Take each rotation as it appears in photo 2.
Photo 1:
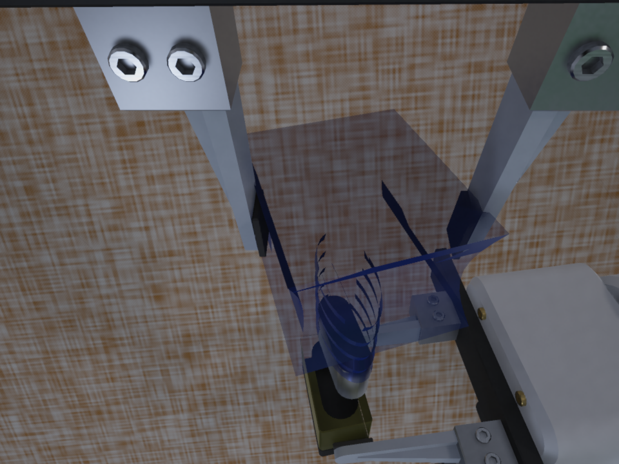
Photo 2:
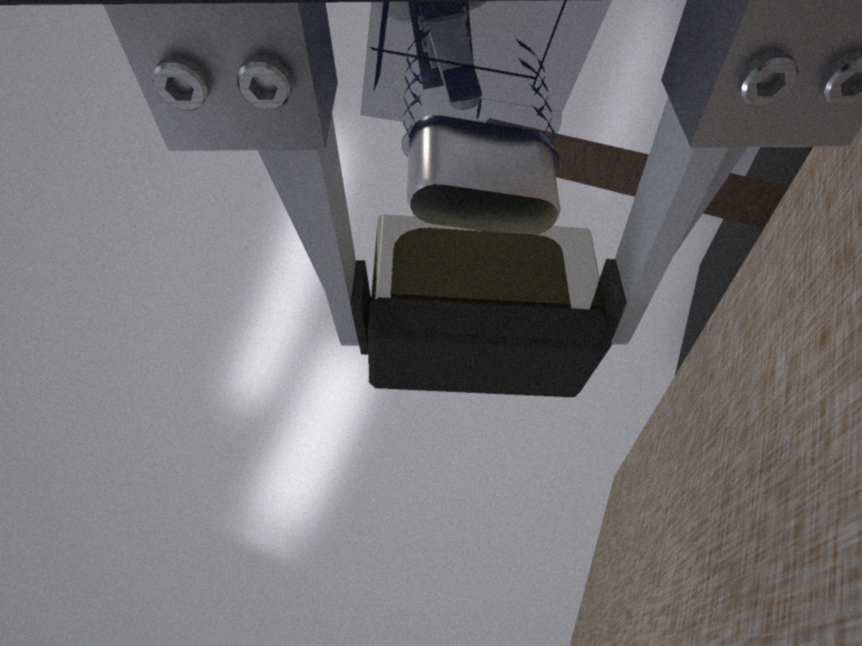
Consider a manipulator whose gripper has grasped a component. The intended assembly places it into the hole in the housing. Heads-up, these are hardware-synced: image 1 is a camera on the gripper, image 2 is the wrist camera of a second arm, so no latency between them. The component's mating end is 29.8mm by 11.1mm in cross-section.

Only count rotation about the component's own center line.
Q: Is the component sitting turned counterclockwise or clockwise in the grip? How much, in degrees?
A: clockwise, 19°
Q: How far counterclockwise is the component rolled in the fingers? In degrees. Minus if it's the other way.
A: -19
